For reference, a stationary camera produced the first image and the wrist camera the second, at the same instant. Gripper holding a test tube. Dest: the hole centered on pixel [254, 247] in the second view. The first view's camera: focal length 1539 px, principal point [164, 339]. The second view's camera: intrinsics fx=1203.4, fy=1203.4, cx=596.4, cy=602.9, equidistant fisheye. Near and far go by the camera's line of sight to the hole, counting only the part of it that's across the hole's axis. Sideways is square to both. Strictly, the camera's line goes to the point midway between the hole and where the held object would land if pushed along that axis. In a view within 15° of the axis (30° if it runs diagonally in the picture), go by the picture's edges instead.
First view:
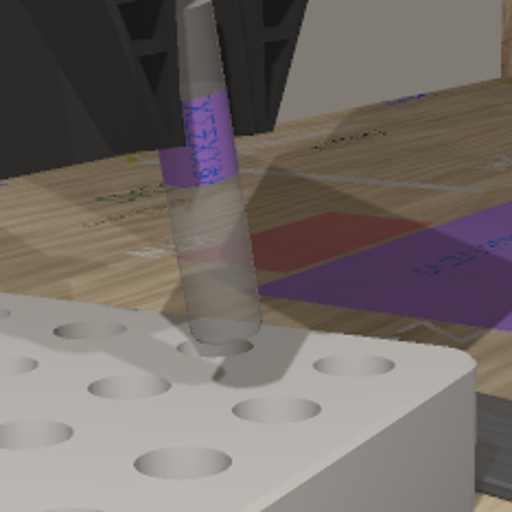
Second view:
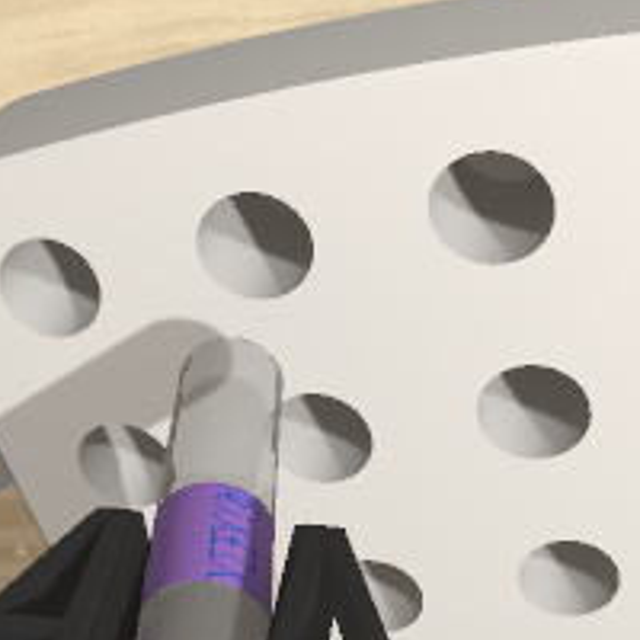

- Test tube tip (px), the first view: [227, 331]
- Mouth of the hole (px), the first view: [276, 409]
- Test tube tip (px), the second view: [231, 376]
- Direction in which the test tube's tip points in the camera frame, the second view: [-0.17, -0.70, 0.69]
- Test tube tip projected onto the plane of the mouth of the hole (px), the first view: [229, 395]
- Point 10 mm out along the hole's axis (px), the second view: [228, 296]
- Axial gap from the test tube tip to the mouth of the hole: 9.3 mm
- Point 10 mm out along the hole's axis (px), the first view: [275, 338]
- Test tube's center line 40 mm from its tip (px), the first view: [179, 50]
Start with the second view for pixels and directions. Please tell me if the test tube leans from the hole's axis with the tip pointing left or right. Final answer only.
Left
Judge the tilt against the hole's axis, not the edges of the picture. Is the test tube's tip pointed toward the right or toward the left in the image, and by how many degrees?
Toward the left, 10°
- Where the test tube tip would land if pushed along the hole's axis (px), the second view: [254, 327]
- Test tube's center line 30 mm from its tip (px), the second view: [208, 589]
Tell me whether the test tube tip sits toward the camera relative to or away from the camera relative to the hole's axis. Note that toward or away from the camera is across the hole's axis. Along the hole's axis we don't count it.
Away
